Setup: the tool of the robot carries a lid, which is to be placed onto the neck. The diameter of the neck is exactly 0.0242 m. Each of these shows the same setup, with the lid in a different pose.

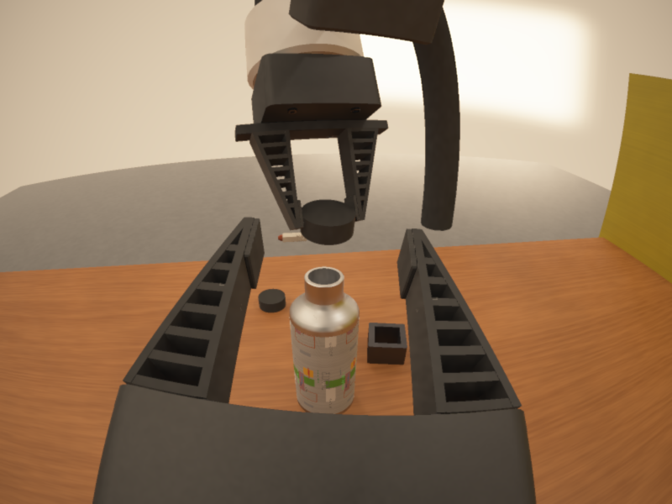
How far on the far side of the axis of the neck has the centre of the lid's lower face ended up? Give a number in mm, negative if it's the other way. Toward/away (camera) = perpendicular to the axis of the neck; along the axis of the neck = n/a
-4
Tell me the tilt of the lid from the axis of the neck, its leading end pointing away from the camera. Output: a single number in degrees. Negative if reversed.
9

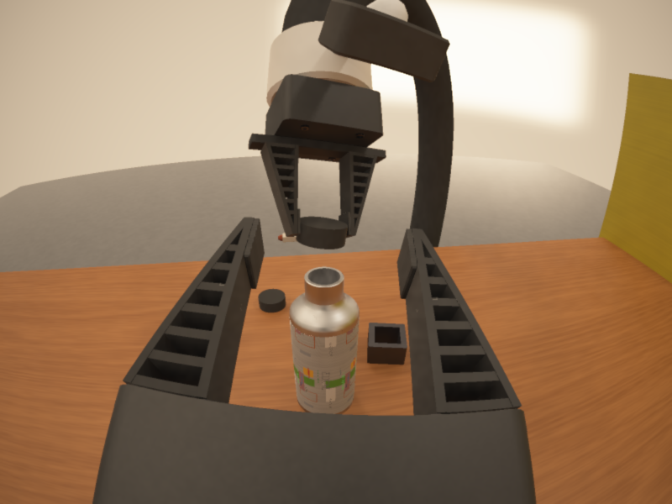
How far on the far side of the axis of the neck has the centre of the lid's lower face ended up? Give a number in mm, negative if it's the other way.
7
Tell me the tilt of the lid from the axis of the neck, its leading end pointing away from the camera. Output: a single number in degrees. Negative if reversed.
-8
